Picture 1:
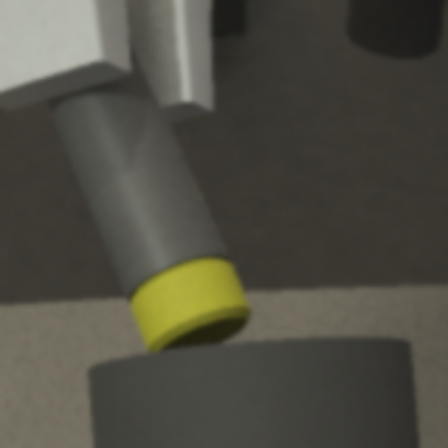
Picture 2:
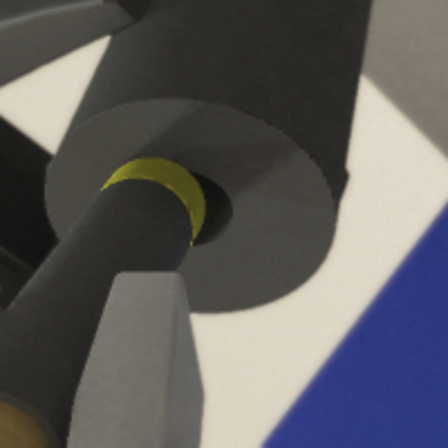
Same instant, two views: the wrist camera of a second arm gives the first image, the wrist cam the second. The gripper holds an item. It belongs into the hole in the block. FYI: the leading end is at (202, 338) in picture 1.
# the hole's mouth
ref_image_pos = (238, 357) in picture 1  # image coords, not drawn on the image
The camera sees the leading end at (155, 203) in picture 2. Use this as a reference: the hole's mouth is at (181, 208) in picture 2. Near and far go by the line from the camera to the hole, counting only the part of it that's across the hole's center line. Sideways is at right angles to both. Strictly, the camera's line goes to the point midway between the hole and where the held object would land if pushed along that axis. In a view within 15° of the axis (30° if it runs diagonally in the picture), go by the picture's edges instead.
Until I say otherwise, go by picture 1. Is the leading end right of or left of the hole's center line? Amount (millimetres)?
left, 4.6 mm
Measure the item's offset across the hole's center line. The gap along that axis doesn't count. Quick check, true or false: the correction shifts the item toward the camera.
False
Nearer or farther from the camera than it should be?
nearer
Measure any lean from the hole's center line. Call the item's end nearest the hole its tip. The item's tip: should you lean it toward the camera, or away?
away
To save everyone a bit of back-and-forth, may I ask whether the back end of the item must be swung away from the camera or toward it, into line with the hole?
Toward
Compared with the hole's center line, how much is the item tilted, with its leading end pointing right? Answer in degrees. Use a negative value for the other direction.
17
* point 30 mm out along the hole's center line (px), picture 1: (218, 146)
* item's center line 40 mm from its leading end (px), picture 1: (101, 101)
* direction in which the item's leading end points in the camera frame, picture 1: [0.34, 0.92, -0.21]
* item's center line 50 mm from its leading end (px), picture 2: (31, 391)
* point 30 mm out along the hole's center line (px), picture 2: (130, 369)
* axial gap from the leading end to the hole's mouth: 2.9 mm
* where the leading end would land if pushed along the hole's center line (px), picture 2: (160, 190)
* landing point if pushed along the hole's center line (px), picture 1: (204, 359)
